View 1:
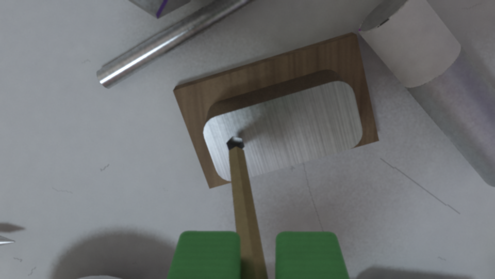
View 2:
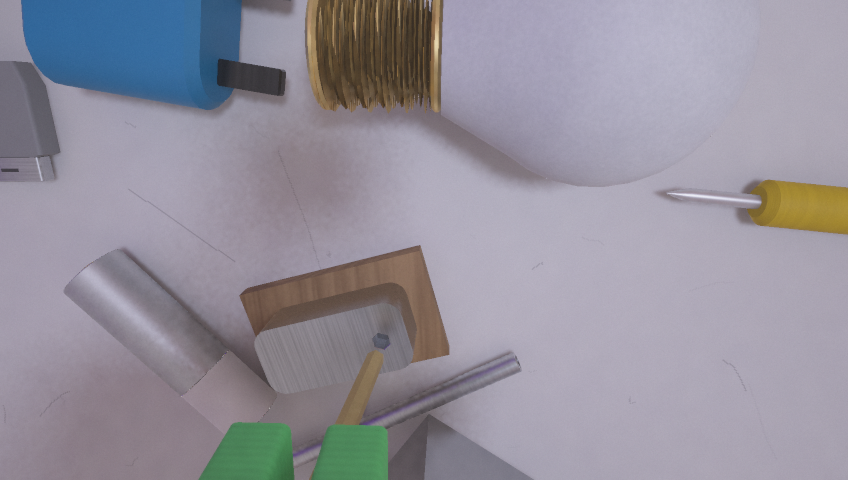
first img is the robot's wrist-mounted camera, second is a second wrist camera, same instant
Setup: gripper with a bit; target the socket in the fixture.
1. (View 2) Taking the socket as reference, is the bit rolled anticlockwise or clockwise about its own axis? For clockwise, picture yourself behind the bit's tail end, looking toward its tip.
clockwise

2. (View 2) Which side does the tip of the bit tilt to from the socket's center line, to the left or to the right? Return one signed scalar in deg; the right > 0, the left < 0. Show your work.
Tip at (375, 357)
20 mm back along its center line: (355, 404)
If it were straight, that would be at (361, 405)
The difference has a component of 6.2 px to the left
At about 4.71 px/mm, that's 6.2 / 4.71 = 1.3 mm
Its tail end leans asin(1.3 / 20) = 4° that way, so its tip points to the right
So: +4
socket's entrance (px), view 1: (235, 144)
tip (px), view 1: (236, 154)
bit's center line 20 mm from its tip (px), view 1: (241, 191)
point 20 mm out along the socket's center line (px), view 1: (234, 176)
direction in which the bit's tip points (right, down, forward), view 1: [-0.08, -0.36, 0.93]
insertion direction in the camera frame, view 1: [-0.02, -0.35, 0.94]
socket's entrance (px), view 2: (381, 341)
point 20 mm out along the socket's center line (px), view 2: (368, 383)
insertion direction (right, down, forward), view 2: [0.05, -0.28, 0.96]
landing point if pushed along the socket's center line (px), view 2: (380, 342)
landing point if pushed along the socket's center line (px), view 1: (236, 143)
